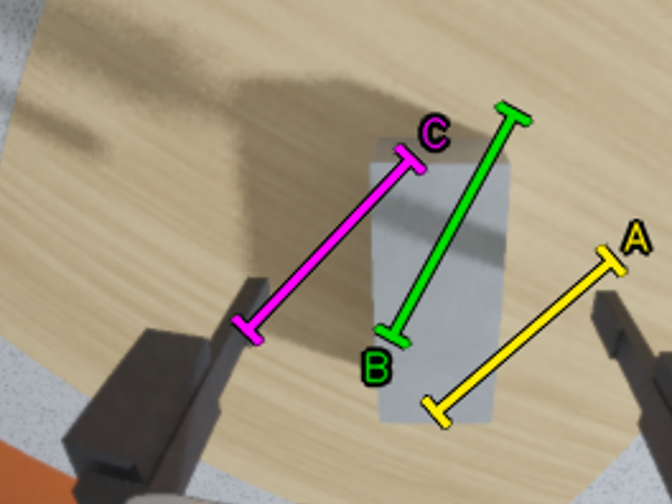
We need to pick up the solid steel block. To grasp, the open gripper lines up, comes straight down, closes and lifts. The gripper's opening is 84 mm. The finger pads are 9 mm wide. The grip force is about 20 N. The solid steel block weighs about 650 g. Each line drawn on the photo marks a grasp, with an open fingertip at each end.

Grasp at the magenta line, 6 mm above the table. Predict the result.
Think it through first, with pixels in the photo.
Open fingertips: (247, 330) and (410, 159)
Way in: a finger hits the solid steel block at (398, 167).
Answer: A finger hits the solid steel block on the way in.
